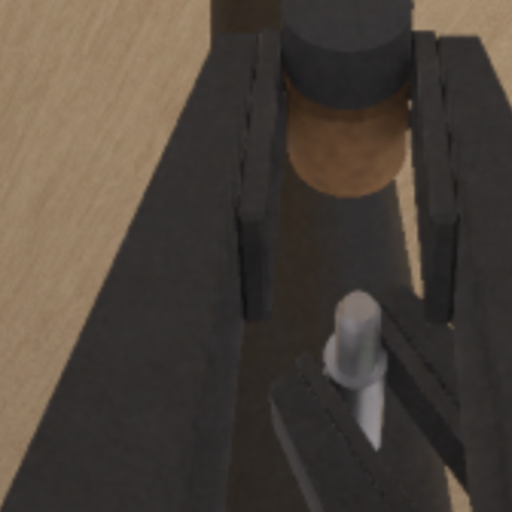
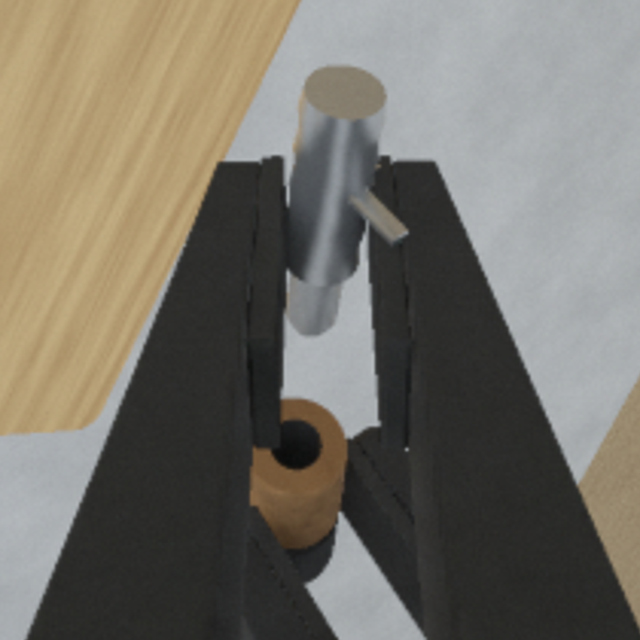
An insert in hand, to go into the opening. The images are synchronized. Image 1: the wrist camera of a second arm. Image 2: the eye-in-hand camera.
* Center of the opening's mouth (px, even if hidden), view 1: [347, 147]
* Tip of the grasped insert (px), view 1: [359, 306]
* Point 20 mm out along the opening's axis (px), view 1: [347, 254]
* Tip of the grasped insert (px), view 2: [309, 321]
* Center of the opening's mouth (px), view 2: [295, 444]
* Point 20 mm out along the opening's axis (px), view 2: [305, 344]
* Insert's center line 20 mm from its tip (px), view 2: [329, 192]
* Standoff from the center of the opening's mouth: 27.6 mm
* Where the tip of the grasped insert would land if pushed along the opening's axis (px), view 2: [296, 463]
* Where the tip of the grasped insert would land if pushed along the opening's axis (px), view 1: [360, 163]

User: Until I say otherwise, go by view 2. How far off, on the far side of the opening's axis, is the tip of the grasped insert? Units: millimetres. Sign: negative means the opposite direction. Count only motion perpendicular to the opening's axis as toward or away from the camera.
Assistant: -2.5

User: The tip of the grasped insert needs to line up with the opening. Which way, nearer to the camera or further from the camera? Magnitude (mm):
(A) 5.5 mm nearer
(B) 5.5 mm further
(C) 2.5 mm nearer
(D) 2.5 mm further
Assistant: D

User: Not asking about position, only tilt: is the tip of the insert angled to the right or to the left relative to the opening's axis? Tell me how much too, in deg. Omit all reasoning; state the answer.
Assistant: Left, 2°

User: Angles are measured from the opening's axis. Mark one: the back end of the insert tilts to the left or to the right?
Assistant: right
